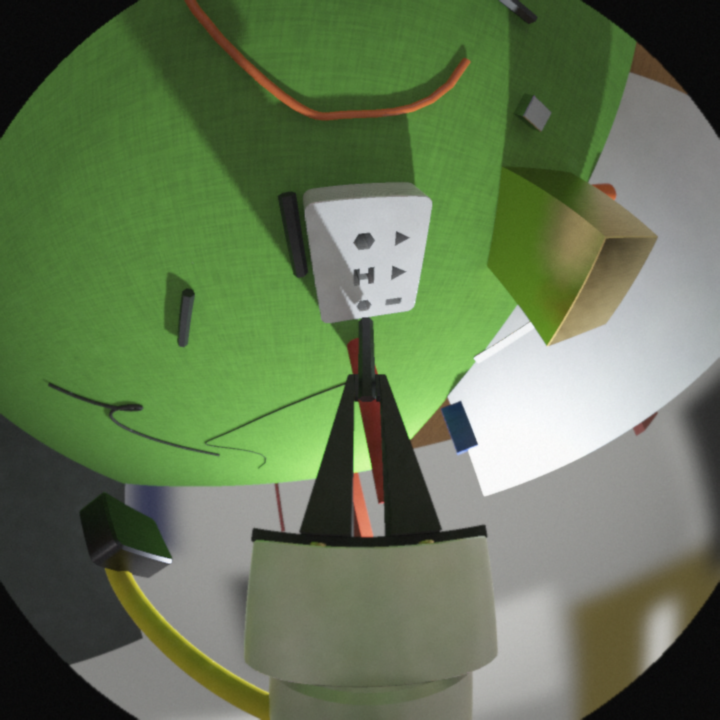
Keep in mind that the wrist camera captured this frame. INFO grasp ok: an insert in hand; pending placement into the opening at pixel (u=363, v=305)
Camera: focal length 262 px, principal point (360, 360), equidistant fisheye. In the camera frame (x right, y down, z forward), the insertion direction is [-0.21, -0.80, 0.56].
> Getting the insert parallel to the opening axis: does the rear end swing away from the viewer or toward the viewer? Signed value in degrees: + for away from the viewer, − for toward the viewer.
-1

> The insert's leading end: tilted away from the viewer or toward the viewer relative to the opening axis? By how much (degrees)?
toward, 1°

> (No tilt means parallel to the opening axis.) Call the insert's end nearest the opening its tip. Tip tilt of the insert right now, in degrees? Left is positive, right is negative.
-13°

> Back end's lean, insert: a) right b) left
b

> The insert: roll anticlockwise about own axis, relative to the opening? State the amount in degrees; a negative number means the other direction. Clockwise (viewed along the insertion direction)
0

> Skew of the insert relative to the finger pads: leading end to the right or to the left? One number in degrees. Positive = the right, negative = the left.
0

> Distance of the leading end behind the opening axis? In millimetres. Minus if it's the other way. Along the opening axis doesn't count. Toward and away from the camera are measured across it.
6.9

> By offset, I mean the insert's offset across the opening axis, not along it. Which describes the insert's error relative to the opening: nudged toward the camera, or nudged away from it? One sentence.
It's nudged away from the camera.

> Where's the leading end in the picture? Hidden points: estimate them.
(365, 321)

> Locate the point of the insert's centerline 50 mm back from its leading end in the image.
(366, 391)

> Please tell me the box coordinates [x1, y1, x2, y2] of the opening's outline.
[356, 300, 371, 311]

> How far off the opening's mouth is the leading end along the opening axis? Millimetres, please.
7.6 mm

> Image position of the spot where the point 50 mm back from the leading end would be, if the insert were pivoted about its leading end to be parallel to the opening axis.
(386, 386)

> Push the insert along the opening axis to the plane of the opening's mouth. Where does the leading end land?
(363, 313)
